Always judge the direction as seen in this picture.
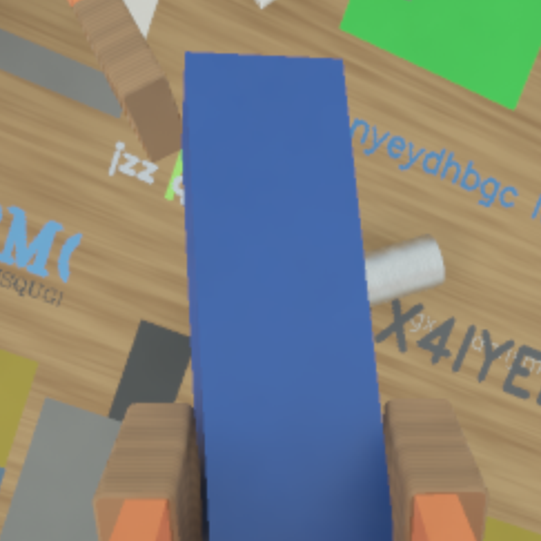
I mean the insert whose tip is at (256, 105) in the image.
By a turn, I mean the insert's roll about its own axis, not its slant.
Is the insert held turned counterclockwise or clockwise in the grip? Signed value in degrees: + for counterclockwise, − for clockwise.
-9.1

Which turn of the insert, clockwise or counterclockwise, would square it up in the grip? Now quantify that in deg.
counterclockwise, 9.1°
